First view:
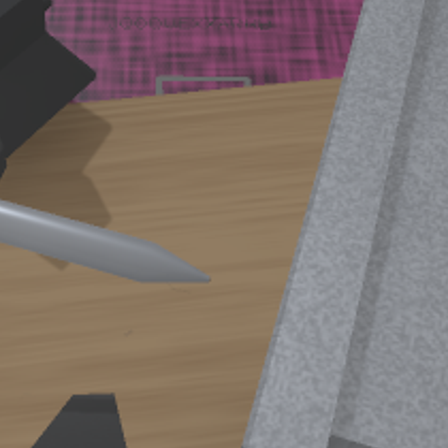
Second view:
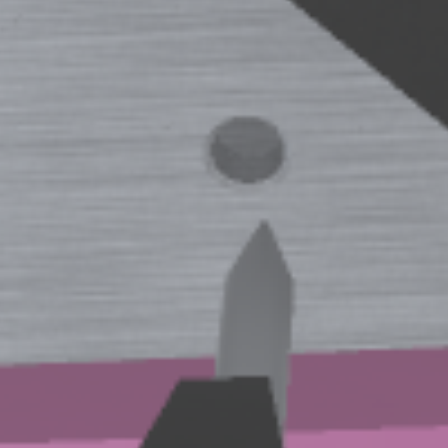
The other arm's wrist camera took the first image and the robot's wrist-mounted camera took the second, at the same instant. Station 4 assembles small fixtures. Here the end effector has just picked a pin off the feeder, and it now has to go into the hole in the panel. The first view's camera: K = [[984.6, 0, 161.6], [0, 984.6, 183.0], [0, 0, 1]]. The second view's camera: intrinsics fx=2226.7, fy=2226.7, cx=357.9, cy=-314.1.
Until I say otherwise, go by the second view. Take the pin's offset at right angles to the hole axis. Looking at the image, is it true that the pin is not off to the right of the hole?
No
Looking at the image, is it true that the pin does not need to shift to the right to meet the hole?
Yes
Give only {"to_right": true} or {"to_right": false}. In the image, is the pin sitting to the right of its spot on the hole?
{"to_right": true}
